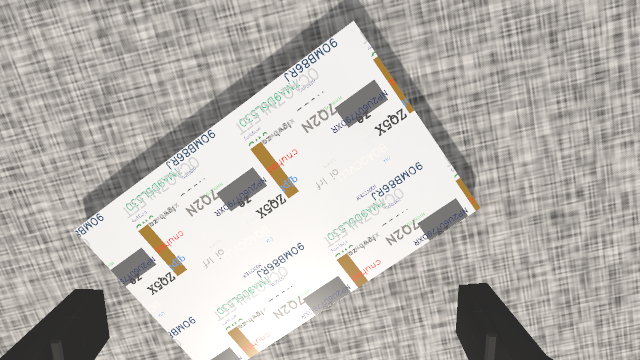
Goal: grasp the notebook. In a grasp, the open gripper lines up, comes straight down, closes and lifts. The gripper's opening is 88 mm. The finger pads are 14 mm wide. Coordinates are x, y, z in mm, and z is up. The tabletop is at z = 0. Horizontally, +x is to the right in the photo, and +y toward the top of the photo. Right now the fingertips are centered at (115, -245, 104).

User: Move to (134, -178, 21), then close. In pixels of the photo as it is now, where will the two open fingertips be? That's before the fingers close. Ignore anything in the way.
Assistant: (225, 37) and (462, 33)

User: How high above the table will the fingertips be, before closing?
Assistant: 21 mm

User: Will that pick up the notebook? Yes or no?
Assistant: No

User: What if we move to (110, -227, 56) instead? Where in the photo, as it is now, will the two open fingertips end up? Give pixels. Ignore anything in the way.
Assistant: (143, 189) and (408, 185)

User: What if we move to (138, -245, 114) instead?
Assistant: (187, 334) and (563, 328)

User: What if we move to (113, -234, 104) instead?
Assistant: (92, 274) and (449, 269)

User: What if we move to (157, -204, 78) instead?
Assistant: (278, 133) and (592, 128)
